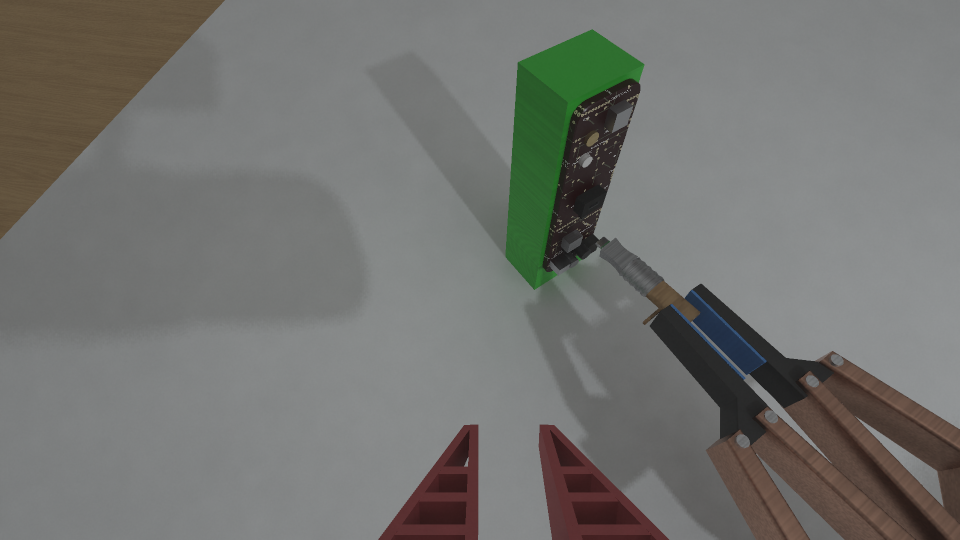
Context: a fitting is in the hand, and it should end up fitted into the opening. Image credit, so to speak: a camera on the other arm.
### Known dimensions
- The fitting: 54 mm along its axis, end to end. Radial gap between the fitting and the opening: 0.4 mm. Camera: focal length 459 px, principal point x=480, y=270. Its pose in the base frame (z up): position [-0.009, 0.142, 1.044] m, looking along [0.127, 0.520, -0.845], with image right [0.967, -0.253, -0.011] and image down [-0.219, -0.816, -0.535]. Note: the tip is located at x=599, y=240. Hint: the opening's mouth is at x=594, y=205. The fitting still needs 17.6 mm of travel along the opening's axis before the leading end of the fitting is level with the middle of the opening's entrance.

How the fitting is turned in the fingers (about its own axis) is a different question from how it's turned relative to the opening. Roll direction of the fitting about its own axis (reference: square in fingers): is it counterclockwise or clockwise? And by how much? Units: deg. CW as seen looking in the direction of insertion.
Can't tell exactly from this view: probably between 18 degrees clockwise and 19 degrees counterclockwise. A closer look or another angle would help.

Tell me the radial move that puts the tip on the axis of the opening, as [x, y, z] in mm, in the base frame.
[11.5, 4.2, 0.6]

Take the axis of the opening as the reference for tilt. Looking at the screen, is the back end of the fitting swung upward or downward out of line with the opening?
upward

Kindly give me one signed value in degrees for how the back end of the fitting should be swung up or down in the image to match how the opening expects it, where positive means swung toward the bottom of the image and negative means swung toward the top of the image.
+2°

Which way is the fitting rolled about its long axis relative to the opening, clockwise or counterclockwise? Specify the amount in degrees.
Hard to tell from this view: somewhere between 18 degrees clockwise and 19 degrees counterclockwise. A closer look or another angle would help.

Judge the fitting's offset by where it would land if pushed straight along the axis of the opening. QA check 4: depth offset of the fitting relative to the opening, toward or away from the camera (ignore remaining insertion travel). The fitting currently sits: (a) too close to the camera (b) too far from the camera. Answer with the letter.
a

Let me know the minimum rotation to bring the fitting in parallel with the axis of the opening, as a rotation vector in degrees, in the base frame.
[1, 0, -2]

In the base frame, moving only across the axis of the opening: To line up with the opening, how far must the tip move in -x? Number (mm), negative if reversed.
-11.5

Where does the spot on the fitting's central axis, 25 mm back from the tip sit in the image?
x=639, y=275

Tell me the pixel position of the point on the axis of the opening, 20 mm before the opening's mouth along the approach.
x=622, y=231

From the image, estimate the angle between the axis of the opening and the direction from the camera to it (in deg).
67 degrees

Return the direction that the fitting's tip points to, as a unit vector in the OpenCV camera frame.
[-0.60, -0.66, 0.45]

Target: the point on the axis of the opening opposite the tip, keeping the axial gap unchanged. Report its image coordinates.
x=618, y=227

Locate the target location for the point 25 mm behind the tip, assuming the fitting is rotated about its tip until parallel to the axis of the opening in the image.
x=637, y=276

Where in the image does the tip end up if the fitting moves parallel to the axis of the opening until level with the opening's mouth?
x=575, y=216
